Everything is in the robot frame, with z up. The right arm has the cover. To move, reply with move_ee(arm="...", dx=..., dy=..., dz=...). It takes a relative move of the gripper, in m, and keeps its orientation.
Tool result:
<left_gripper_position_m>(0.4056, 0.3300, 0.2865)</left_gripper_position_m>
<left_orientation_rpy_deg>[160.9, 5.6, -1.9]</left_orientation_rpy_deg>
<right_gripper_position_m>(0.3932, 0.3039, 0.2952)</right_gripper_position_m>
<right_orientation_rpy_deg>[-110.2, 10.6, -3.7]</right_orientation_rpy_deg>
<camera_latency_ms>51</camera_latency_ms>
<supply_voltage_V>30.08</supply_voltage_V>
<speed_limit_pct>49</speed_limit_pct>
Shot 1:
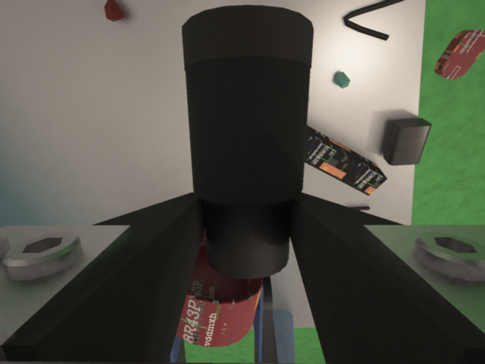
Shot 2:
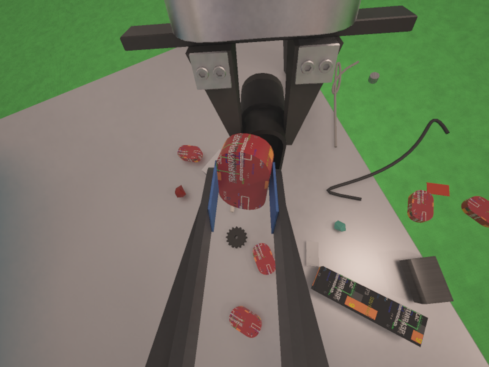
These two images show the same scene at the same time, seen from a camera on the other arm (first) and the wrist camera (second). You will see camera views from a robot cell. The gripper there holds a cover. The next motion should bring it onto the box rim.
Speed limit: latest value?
49%
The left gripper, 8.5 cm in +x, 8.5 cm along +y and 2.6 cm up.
move_ee(arm="left", dx=0.0850, dy=0.0850, dz=0.0260)
